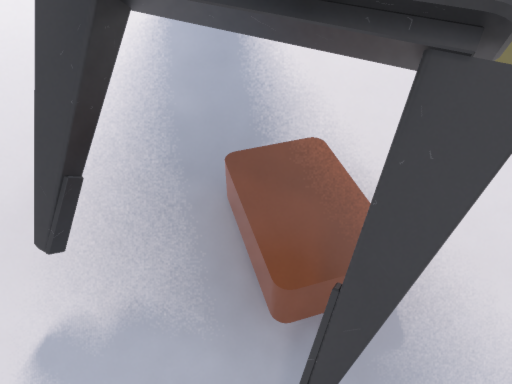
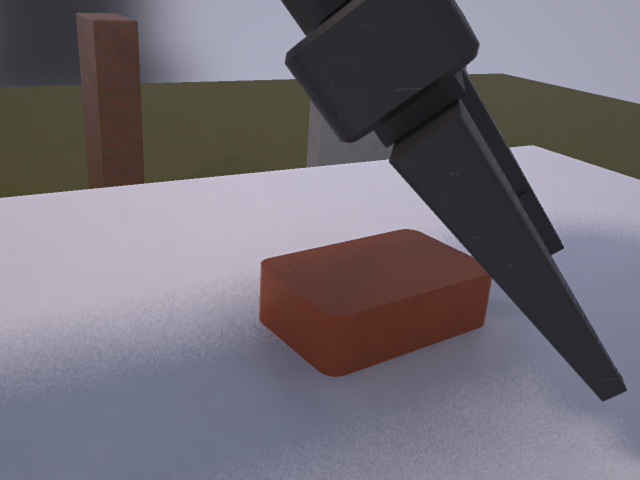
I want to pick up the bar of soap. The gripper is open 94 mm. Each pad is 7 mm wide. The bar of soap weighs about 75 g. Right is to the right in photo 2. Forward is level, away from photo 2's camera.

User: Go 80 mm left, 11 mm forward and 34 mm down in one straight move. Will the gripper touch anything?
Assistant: Yes
